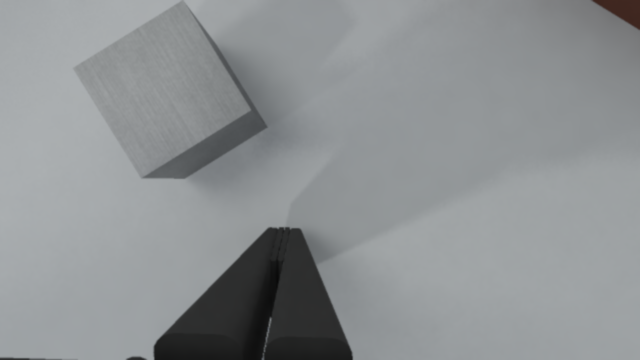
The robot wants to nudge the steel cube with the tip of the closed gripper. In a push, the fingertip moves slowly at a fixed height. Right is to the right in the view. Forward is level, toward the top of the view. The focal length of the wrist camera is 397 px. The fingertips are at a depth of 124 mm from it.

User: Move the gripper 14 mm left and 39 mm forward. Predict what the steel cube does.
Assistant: It slides, and turns counterclockwise by about 20° (seen from above).
